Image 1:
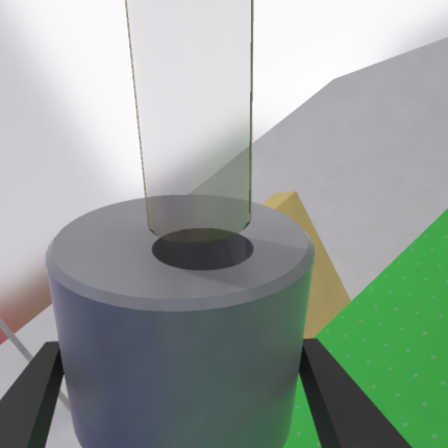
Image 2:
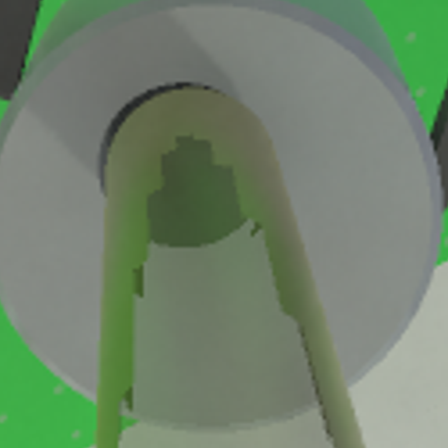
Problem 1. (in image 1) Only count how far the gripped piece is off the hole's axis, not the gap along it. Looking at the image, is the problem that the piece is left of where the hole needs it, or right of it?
It's left of it.
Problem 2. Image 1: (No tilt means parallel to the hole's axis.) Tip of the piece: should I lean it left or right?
Left.
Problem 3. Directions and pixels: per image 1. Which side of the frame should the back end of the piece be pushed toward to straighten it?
Right
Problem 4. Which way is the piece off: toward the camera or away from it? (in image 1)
Toward the camera, 1.8 mm.
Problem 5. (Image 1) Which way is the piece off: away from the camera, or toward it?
toward
